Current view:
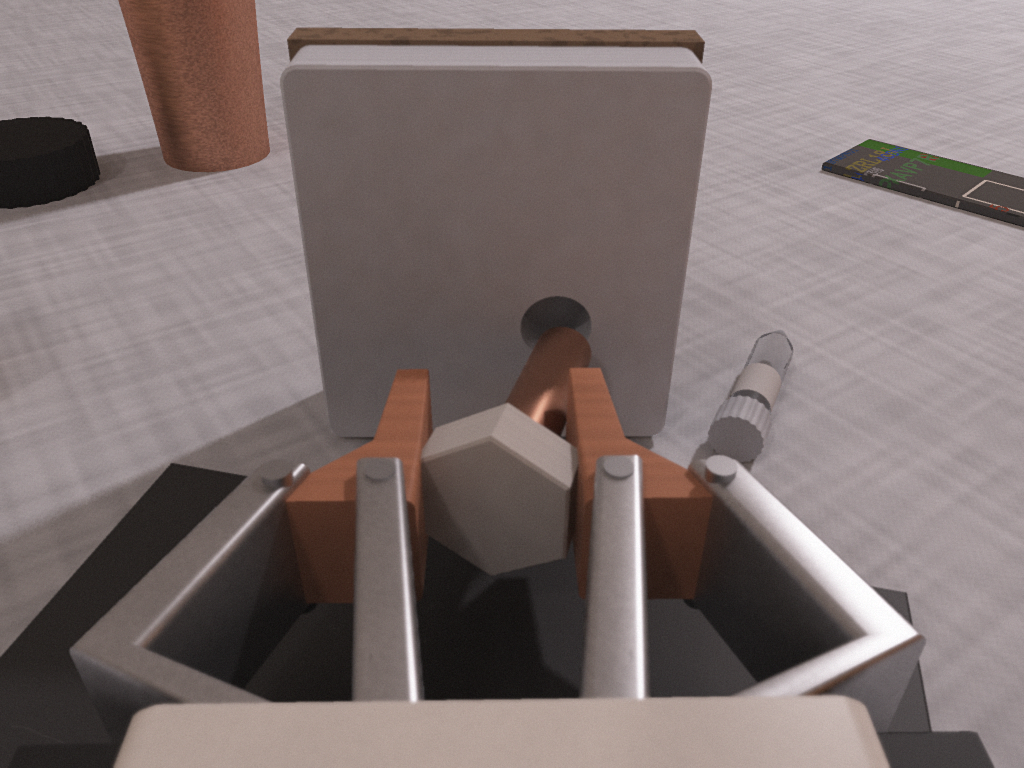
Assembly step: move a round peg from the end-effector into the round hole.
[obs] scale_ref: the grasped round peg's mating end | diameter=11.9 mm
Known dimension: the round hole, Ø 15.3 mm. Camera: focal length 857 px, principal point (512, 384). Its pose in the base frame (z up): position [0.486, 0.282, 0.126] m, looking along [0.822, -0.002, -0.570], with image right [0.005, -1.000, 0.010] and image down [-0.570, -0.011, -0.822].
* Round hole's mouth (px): (556, 327)
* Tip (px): (563, 352)
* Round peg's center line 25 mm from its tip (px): (534, 415)
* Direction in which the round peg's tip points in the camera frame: [0.27, -0.50, 0.82]
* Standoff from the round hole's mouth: 6.5 mm
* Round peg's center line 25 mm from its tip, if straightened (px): (572, 424)
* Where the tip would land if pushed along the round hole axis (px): (561, 335)
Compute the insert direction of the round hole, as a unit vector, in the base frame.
[1.00, 0.02, 0.00]
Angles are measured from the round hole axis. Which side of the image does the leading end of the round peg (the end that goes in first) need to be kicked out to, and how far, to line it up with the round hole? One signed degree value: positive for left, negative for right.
15.8°
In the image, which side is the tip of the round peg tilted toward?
Right
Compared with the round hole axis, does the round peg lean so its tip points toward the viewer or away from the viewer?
Away
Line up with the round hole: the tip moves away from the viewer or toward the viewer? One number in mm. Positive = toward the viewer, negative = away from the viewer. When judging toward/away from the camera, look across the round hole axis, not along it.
2.3
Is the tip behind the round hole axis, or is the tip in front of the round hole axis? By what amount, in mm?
2.3 mm behind
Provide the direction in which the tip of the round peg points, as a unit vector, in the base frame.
[0.96, -0.26, -0.05]
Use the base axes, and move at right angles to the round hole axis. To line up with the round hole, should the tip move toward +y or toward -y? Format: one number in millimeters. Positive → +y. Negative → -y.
1.3
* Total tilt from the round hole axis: 16.7°
